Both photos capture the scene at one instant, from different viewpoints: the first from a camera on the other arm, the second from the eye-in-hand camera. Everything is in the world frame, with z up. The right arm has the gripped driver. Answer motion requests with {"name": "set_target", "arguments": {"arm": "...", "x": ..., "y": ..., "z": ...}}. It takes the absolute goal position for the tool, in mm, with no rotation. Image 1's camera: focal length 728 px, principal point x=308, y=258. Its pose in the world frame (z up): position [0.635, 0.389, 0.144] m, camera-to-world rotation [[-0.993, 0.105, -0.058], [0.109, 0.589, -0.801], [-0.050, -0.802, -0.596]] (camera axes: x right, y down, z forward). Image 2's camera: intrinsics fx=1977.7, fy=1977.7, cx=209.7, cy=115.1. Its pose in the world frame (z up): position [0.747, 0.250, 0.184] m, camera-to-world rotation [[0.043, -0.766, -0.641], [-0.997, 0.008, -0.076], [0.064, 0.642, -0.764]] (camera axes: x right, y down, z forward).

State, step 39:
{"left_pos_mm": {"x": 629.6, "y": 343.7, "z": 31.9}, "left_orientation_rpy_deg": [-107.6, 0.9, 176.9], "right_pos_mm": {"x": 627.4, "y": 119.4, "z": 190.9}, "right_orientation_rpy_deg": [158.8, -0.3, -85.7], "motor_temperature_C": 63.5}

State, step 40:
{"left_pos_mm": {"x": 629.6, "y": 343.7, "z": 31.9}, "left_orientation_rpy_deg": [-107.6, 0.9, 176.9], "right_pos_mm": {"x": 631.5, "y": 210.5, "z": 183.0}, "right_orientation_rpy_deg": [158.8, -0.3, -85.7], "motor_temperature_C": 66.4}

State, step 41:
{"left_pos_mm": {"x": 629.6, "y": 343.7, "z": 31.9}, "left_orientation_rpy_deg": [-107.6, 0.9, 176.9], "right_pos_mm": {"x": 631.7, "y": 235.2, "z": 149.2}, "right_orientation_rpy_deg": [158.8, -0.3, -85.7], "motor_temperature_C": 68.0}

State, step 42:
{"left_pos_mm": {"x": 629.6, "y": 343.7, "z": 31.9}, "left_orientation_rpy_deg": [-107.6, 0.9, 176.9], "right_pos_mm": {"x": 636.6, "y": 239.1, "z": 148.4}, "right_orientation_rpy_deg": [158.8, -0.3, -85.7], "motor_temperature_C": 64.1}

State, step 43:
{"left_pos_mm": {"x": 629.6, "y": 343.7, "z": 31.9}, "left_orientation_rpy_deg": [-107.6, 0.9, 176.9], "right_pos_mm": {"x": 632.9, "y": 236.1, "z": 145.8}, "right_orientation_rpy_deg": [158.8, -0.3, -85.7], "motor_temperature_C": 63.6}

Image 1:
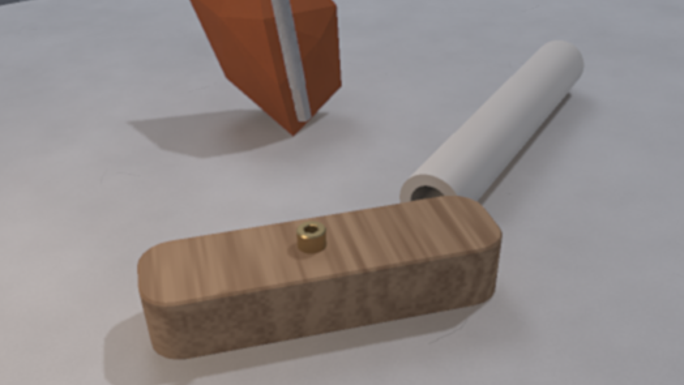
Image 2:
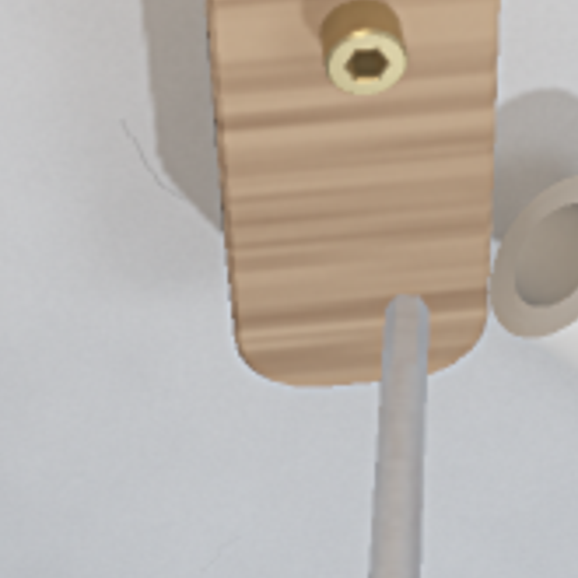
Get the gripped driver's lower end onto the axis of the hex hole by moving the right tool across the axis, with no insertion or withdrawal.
{"name": "set_target", "arguments": {"arm": "right", "x": 632.8, "y": 235.3, "z": 145.8}}
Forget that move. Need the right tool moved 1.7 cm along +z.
{"name": "set_target", "arguments": {"arm": "right", "x": 632.9, "y": 236.1, "z": 162.8}}
